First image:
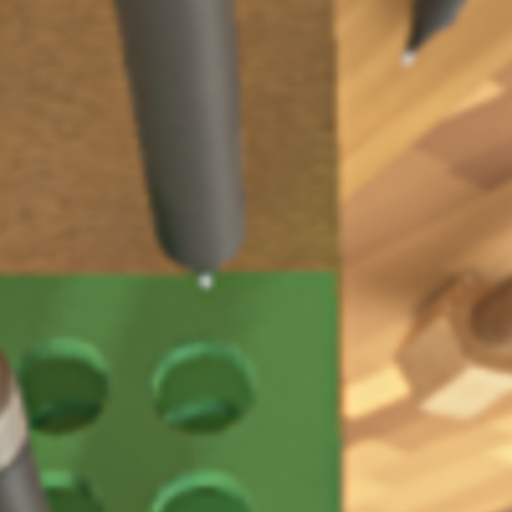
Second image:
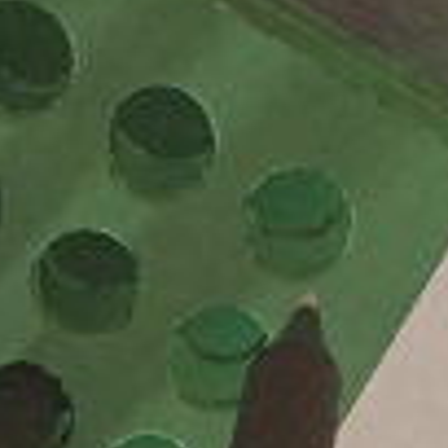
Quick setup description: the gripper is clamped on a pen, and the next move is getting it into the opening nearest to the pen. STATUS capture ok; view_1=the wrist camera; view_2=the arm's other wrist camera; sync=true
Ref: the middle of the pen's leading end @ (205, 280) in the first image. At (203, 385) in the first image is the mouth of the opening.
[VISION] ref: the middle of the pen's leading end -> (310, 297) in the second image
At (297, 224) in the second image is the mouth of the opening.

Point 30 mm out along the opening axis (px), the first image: (193, 267)
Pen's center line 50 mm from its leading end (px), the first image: (187, 113)
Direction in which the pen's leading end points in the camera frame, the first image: [0.03, 0.21, 0.98]
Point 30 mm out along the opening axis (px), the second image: (299, 301)
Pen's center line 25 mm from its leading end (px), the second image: (288, 417)
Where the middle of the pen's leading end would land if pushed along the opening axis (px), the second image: (306, 228)
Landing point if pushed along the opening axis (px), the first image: (212, 384)
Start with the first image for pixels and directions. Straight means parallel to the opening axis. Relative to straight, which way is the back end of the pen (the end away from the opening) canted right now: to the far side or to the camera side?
Camera side
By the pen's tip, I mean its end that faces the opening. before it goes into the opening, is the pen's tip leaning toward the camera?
no
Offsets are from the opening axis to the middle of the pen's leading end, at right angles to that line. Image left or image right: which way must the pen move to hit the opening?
Image left
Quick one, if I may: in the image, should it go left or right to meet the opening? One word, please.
left
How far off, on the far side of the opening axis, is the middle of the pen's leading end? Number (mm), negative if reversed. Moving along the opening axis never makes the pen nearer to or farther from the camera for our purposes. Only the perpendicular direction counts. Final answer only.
0.0
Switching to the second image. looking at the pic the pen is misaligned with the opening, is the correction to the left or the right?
to the left
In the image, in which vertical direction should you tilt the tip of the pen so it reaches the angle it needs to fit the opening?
Down
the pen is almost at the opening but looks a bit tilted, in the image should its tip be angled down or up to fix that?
its tip should be angled down.
